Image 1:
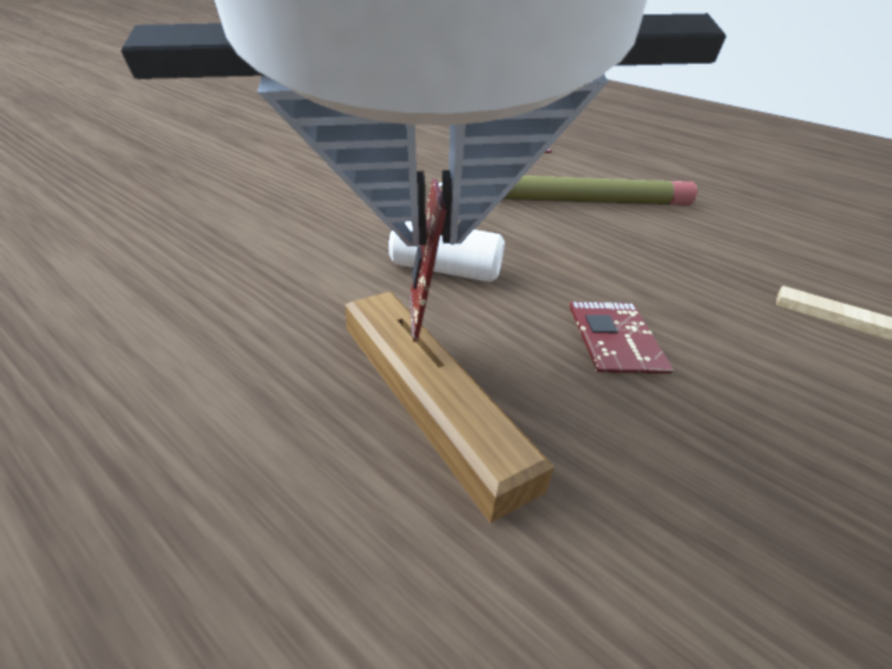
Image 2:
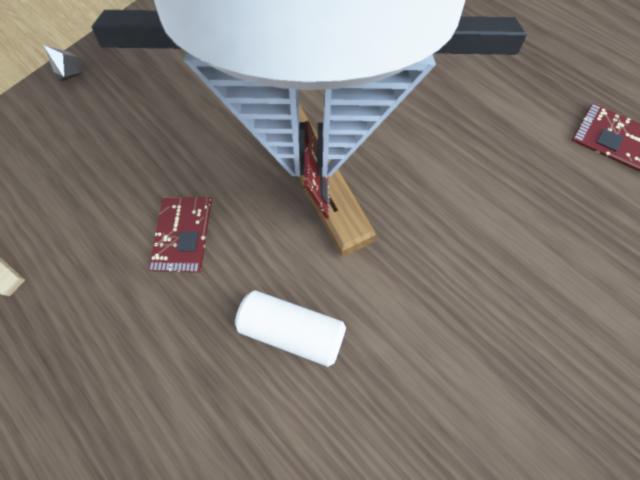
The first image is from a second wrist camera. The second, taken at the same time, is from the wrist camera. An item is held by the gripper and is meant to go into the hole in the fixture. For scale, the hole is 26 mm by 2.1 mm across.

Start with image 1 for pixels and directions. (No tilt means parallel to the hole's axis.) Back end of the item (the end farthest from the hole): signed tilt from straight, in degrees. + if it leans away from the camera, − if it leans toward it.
5.1°
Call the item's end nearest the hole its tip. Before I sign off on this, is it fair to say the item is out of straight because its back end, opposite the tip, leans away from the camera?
Yes
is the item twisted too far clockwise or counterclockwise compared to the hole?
clockwise
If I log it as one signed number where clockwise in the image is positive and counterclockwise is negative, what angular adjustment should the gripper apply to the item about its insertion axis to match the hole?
-26.8°
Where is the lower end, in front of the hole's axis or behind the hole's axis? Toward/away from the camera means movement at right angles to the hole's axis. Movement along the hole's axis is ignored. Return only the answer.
Behind
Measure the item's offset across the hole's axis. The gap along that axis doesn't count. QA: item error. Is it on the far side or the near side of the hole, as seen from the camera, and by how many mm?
Far side, 4.2 mm
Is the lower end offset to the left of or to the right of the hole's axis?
Left
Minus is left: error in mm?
-2.2 mm
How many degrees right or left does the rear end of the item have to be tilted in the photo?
8.0° left.
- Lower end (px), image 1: (413,319)
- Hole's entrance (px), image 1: (419,341)
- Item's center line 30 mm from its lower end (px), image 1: (432,225)
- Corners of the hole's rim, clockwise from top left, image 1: (396,320), (402,318), (445,365), (438,368)
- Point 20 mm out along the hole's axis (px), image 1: (422,285)
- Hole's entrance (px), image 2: (323,189)
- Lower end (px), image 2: (327,192)
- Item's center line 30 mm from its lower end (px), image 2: (312,163)
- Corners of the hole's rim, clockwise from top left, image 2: (310,168), (313,166), (338,210), (334,212)
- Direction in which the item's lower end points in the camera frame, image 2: [0.21, 0.24, 0.95]
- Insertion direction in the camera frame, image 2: [0.07, 0.32, 0.94]
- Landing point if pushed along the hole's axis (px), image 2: (328,197)
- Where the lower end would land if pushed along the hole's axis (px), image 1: (412,332)
